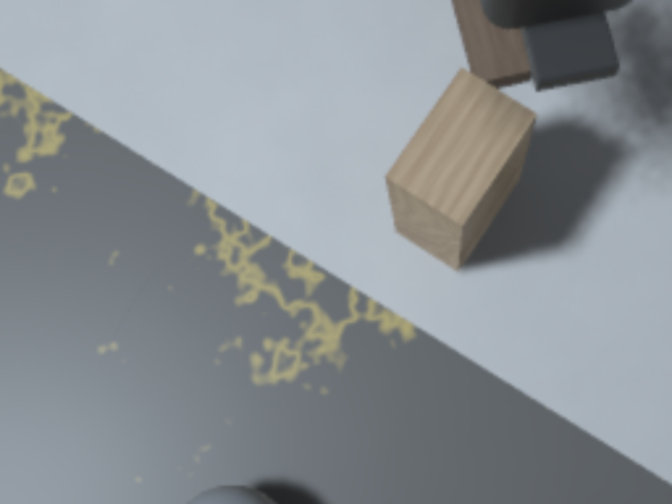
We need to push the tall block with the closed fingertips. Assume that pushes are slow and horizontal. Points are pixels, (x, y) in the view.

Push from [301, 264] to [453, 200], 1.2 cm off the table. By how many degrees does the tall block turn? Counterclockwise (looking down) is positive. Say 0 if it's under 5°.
0
